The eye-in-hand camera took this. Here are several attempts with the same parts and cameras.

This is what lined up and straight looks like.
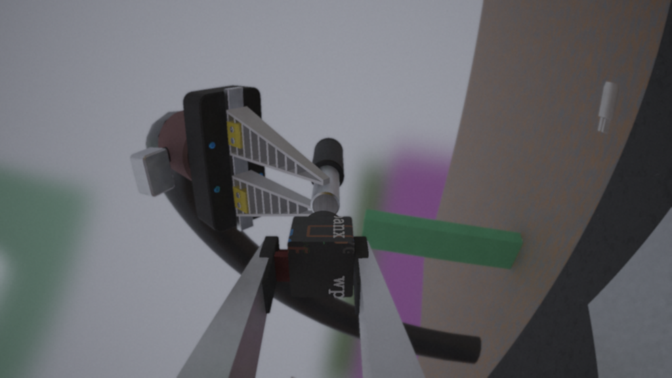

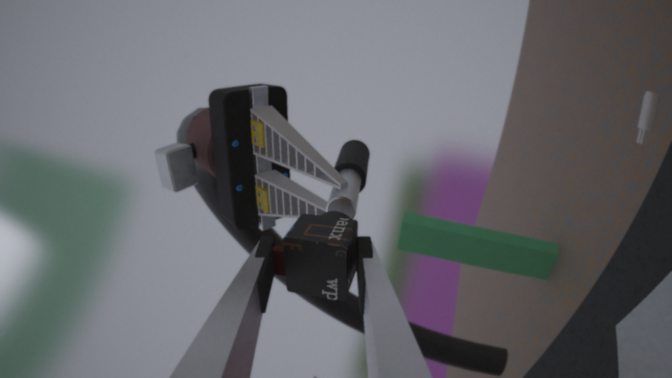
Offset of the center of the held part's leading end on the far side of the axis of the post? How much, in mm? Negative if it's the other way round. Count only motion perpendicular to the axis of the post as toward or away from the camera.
0
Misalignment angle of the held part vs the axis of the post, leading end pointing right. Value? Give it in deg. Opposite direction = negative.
7
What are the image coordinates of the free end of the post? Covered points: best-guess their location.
[340, 211]
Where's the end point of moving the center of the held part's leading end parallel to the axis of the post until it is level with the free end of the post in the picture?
[340, 210]
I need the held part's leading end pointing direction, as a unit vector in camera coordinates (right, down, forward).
[0.25, -0.37, 0.90]

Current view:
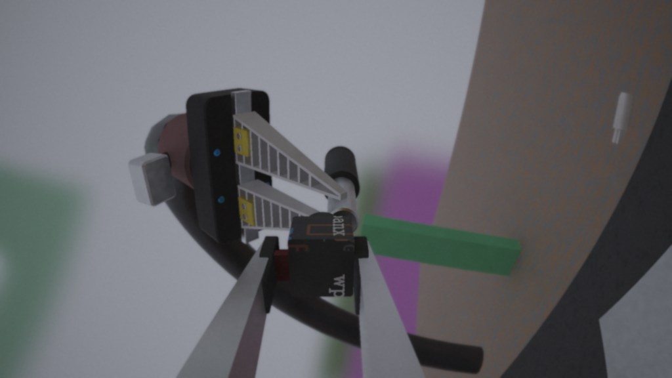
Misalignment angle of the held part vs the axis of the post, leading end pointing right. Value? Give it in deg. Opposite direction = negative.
-1
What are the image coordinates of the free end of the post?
[342, 223]
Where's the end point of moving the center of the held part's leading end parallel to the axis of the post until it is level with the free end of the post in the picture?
[323, 223]
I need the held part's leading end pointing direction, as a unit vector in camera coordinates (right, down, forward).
[-0.02, -0.34, 0.94]

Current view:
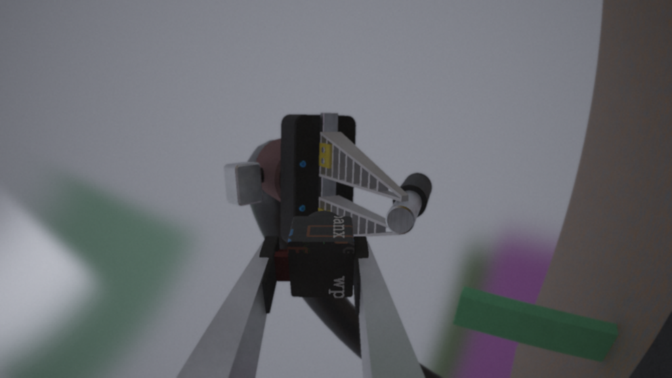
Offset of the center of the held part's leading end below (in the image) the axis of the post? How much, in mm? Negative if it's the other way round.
-1
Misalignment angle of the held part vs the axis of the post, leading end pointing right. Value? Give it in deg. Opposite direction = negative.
-17
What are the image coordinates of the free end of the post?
[399, 220]
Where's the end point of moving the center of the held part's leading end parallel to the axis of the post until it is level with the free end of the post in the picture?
[342, 214]
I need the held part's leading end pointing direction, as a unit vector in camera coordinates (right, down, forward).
[0.00, -0.38, 0.93]

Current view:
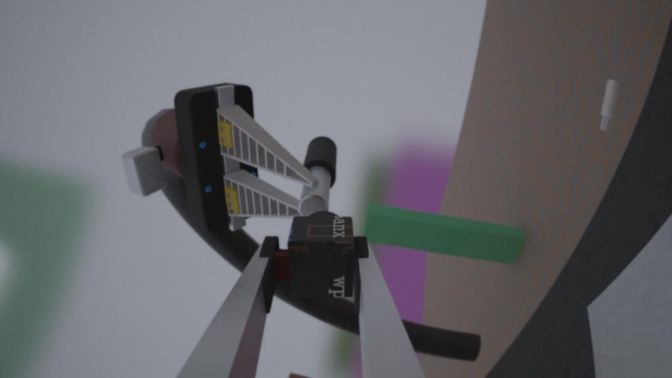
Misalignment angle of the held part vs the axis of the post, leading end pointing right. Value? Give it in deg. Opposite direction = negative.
0
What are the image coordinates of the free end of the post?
[313, 209]
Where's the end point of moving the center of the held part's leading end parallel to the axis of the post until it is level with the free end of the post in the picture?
[325, 209]
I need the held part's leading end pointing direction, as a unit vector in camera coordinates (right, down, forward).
[0.00, -0.37, 0.93]

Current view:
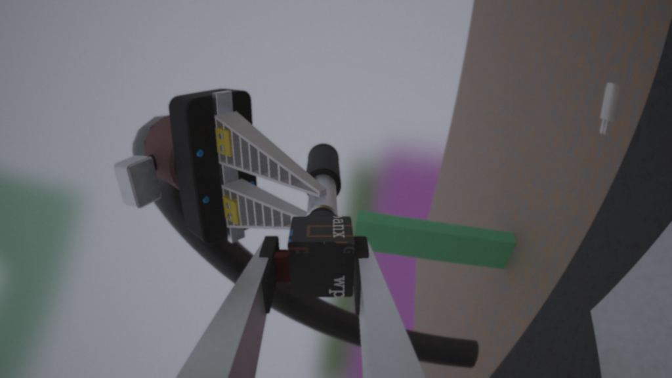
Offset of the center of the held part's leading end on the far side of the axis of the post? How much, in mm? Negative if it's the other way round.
0
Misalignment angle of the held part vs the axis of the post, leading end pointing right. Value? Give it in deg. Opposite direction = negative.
0
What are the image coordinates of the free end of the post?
[322, 220]
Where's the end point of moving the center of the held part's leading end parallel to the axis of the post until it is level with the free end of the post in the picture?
[322, 220]
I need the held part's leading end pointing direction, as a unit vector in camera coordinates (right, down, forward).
[-0.03, -0.38, 0.92]

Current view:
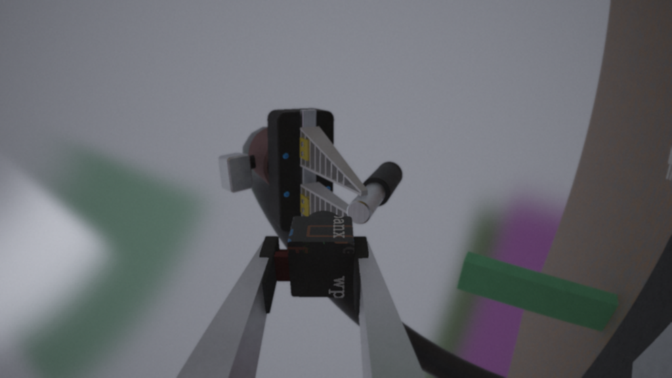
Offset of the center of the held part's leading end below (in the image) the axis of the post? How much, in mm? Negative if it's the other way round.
-13
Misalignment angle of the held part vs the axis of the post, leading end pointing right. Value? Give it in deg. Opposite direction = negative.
-19
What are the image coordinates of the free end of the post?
[358, 213]
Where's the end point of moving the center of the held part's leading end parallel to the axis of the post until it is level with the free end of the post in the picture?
[358, 193]
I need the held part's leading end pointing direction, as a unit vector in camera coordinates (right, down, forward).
[0.00, -0.38, 0.93]

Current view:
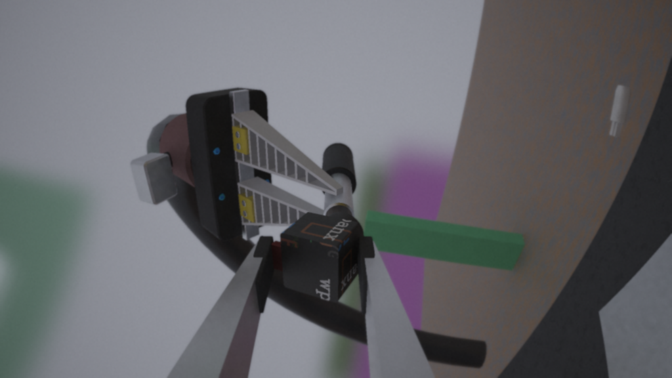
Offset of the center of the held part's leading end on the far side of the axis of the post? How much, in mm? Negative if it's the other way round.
0
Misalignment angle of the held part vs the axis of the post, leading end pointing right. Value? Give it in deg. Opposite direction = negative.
25
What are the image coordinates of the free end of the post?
[338, 217]
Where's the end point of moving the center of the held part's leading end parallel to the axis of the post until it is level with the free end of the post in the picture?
[343, 216]
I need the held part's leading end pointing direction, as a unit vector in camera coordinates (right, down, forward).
[0.42, -0.34, 0.84]
